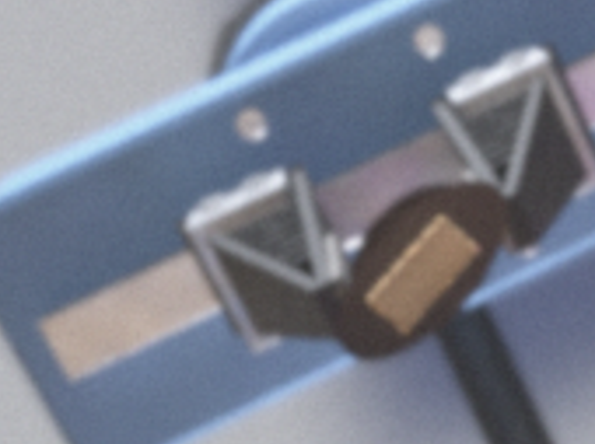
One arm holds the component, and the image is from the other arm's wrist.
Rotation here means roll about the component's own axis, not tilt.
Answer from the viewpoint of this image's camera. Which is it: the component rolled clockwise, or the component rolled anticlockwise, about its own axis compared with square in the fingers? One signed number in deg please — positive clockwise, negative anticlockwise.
-22
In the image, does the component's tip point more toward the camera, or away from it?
Toward
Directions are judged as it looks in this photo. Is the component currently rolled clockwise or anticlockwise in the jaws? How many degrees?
Anticlockwise, 22°
